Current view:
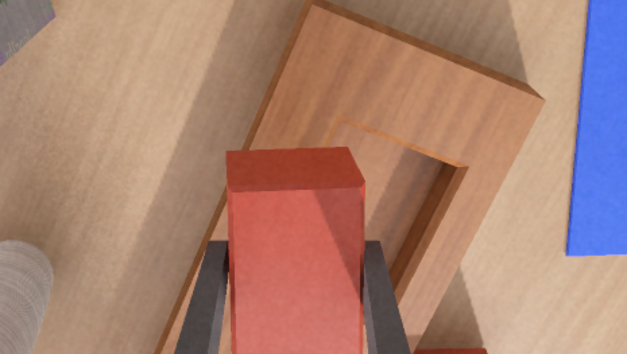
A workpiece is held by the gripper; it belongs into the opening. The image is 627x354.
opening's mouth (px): [362, 228]
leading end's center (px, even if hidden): [287, 236]
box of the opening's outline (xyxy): [267, 124, 459, 323]
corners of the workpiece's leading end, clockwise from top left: [230, 153], [342, 149], [341, 314], [234, 319]
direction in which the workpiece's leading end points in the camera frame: [-0.10, -0.24, 0.97]
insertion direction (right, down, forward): [-0.05, -0.30, 0.95]
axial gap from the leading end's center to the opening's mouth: 27.6 mm
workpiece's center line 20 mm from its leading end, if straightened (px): [290, 280]
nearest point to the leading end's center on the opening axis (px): [375, 280]
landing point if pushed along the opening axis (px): [284, 188]
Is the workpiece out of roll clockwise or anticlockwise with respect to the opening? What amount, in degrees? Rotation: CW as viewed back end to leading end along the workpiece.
anticlockwise, 23 deg
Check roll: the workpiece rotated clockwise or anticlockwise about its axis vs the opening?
anticlockwise
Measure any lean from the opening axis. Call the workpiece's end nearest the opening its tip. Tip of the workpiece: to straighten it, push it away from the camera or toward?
Toward
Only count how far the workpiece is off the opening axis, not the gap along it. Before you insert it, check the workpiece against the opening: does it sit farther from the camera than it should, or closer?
Closer
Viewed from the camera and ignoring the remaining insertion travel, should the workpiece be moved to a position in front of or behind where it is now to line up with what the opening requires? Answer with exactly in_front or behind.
behind
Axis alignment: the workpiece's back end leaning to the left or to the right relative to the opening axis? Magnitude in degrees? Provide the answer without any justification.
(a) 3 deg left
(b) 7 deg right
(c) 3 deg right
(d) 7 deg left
c
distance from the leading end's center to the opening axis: 23.6 mm
